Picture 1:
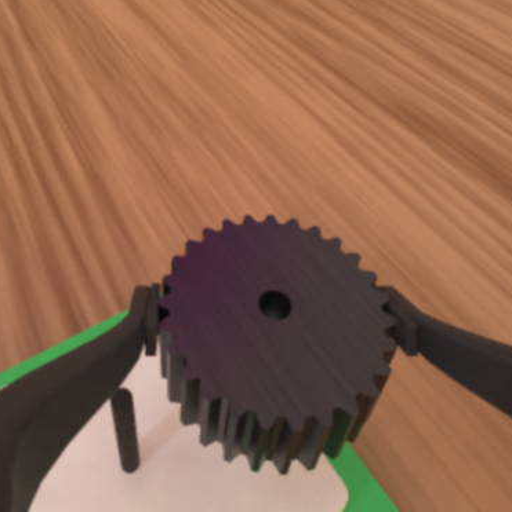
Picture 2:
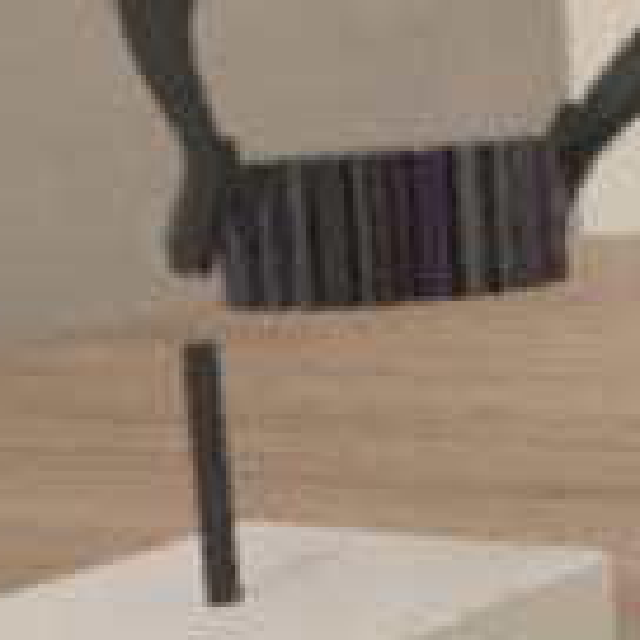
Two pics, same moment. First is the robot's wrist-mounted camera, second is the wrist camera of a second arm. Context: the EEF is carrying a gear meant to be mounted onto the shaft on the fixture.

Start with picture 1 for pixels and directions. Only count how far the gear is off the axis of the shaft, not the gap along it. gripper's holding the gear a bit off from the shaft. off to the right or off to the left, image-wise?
to the right
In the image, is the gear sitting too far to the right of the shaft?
Yes
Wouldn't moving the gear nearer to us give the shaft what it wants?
Yes
